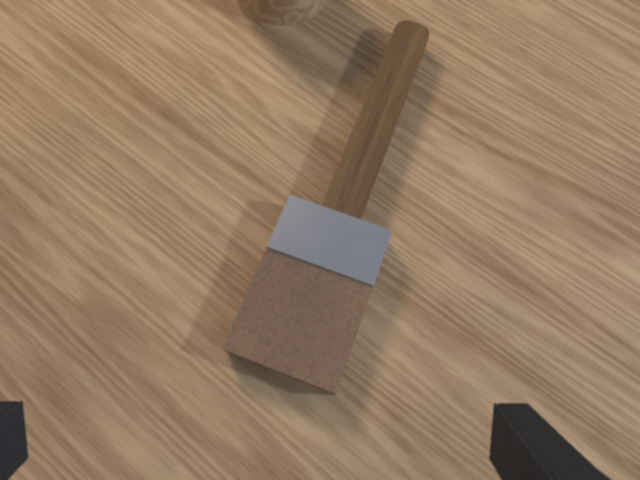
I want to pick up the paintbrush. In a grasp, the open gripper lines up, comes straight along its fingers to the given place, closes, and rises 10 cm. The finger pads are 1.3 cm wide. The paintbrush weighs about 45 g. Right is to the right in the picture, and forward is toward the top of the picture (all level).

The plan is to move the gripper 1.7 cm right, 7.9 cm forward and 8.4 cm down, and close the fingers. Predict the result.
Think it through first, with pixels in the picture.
Open fingertips: (218, 225) and (436, 228)
Their height above the table: 1.0 cm
Way in: clear.
The fingers overlap it by 0.7 cm from their tips.
Width at the pads: 5.2 cm
Once gripped, the pads press on it about 10° from head-on.
Weight: about 45 g
Center of mass: (341, 214)
The pads can hold that.
Answer: It's held firmly, and lifts cleanly.

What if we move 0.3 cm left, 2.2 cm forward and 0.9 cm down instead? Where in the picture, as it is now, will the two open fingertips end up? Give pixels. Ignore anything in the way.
(54, 328) and (453, 331)
